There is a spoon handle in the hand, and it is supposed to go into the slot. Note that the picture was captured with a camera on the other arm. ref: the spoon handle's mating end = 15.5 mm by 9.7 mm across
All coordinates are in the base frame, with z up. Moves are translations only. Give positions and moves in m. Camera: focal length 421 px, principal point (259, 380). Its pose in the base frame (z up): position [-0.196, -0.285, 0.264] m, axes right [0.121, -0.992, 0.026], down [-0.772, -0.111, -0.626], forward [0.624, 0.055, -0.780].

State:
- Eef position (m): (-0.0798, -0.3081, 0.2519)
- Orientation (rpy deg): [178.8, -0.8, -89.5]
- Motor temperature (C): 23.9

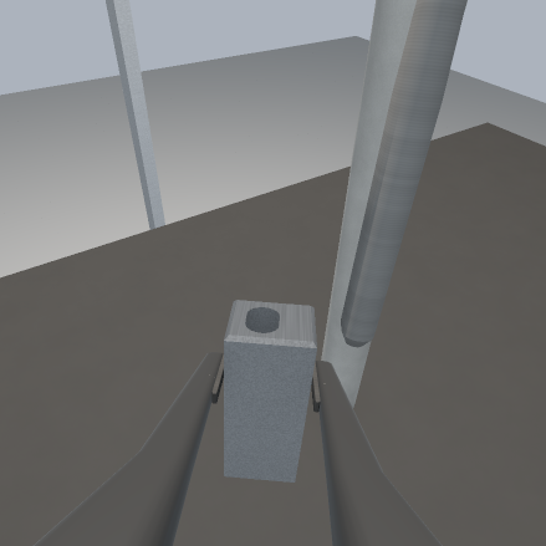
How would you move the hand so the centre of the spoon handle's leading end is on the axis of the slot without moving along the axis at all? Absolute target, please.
(-0.0697, -0.2787, 0.2495)
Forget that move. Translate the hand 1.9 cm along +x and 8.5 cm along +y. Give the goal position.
(-0.0608, -0.2231, 0.2519)
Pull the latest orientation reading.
[178.8, -0.8, -89.5]
